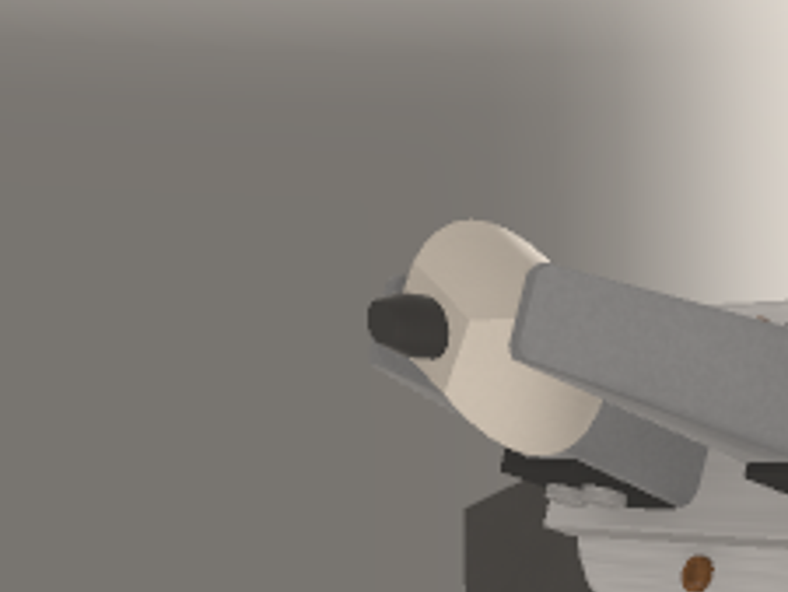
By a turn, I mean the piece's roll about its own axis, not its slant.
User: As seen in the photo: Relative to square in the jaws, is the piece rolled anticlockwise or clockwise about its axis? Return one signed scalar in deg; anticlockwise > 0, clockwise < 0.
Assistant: -29

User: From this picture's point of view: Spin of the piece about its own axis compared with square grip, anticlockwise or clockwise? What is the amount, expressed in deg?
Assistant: clockwise, 29°

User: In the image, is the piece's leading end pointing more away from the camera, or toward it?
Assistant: toward
